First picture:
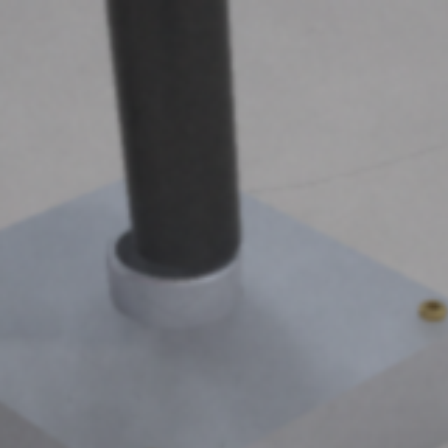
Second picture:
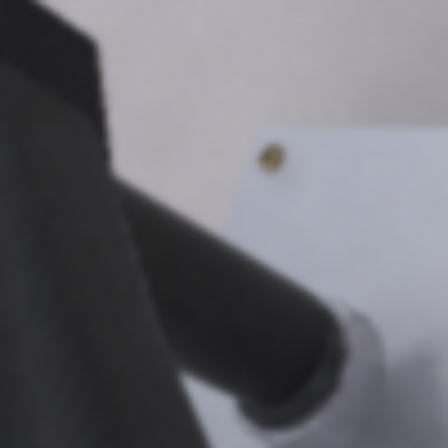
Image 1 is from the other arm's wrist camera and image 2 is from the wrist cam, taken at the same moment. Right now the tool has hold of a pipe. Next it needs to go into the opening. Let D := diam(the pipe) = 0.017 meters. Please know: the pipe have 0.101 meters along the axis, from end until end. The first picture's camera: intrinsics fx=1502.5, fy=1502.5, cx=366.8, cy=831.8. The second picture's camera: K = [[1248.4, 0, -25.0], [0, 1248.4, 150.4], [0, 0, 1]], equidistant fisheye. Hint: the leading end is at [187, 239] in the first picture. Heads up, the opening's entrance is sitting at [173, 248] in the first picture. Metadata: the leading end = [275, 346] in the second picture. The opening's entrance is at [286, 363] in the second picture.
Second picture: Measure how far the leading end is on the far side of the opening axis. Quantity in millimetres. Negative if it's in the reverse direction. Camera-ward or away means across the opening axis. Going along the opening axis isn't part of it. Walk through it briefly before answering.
The second picture: leading end at [275, 346], opening at [286, 363]
The first picture: leading end at [187, 239], opening at [173, 248]
Let g be the gap along the axis, d the offset away from the second picture's camera, and s the offset downward in the second picture
s ≈ -1.2 mm
In the second picture it looks 2.3 mm out along the axis: 0.71 g + 0.7 d = 2.3
In the first picture it looks 2.2 mm across the axis (right is positive): 0.89 d - 0.45 s = 2.2
Solving: g = 1.4 mm, d = 1.9 mm
So: +1.9

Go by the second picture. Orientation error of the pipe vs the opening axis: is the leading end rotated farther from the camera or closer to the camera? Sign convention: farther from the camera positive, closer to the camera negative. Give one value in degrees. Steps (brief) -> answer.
If it were straight, the pipe would be seen about 46° from end-on
It's seen about 45° from end-on
Its back end leans 46 - 45 = 1° closer to the camera, so its leading end points farther from the camera
So: +1
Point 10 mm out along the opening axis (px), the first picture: [169, 185]
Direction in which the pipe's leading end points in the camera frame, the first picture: [-0.01, 0.65, 0.76]
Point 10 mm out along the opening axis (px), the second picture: [236, 335]
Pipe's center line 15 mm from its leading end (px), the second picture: [199, 305]
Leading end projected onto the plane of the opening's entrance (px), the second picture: [283, 350]
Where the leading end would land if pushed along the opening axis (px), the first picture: [187, 248]
